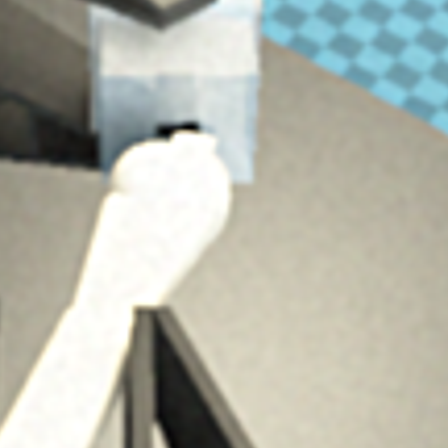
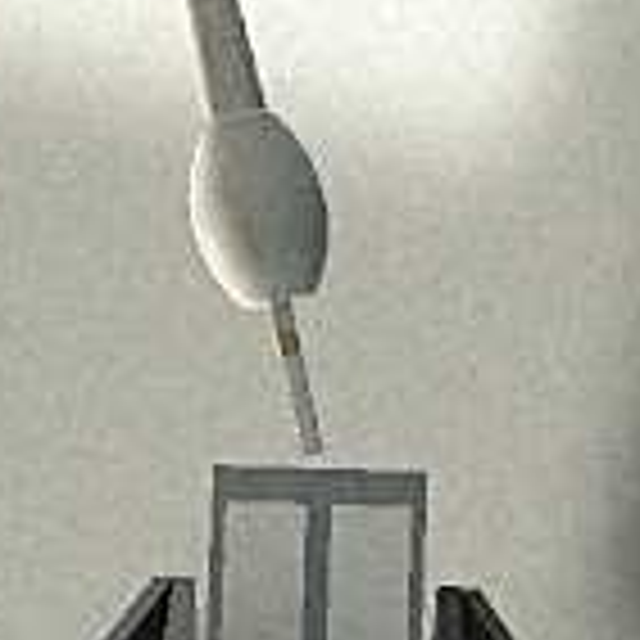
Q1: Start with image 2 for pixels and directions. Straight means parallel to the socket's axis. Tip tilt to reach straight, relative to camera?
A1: 12.5° toward the camera.
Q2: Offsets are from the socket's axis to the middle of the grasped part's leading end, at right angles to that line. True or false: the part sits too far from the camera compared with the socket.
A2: True
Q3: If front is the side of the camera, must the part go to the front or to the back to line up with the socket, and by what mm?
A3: To the front, 2.0 mm.
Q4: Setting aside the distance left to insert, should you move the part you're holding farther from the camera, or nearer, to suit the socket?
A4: Nearer
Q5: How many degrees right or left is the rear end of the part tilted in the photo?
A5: 14.5° left.
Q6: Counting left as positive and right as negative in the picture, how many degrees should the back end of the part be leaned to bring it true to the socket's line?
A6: -14.5°
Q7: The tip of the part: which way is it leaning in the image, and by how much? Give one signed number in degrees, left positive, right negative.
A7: -14.5°
